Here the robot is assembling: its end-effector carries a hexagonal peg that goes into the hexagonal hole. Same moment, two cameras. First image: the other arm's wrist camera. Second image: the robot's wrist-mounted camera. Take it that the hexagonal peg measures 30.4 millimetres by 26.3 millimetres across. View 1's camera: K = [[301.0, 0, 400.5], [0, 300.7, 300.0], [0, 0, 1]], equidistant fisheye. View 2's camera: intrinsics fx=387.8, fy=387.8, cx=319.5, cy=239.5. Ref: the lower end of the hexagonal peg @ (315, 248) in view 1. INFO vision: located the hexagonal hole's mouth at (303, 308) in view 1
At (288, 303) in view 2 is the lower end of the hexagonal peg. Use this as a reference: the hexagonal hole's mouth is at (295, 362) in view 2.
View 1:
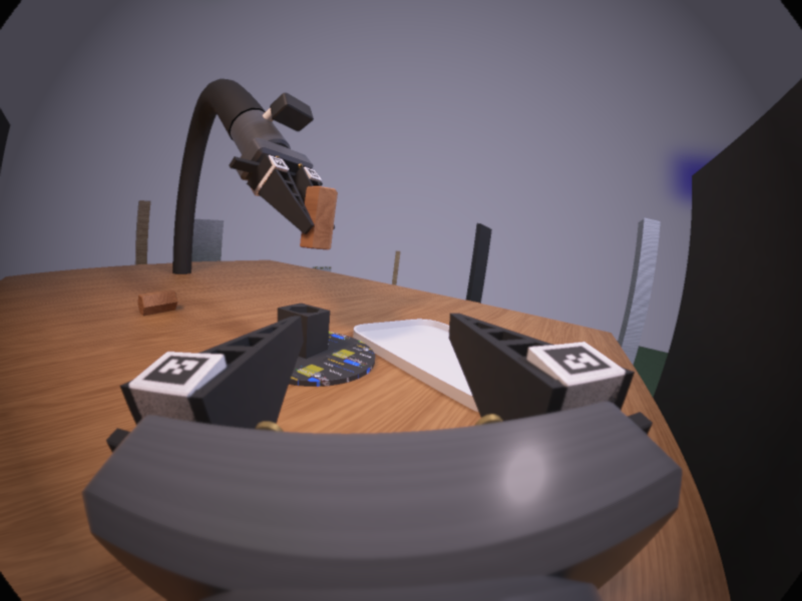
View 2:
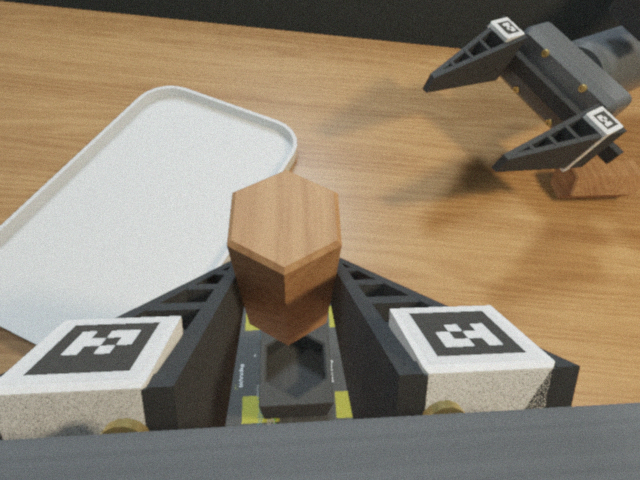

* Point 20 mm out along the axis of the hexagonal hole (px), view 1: (305, 287)
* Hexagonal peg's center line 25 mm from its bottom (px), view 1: (318, 221)
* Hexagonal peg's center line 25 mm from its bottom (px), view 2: (287, 272)
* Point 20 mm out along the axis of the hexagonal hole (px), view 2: (295, 350)
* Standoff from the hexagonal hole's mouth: 56.9 mm
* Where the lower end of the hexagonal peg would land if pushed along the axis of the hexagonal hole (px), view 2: (289, 349)
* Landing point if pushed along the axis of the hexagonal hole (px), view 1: (310, 309)
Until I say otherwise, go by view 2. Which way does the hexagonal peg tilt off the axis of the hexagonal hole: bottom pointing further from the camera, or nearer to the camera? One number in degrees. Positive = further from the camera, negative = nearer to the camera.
0
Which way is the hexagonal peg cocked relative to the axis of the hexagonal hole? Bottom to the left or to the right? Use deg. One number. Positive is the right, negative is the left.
0
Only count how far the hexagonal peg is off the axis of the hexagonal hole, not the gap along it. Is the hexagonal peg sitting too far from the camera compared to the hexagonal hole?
Yes
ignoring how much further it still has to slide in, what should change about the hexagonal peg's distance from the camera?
make it closer
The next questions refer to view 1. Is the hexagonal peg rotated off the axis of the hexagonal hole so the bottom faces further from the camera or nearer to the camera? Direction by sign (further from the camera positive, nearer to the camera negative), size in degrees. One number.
0
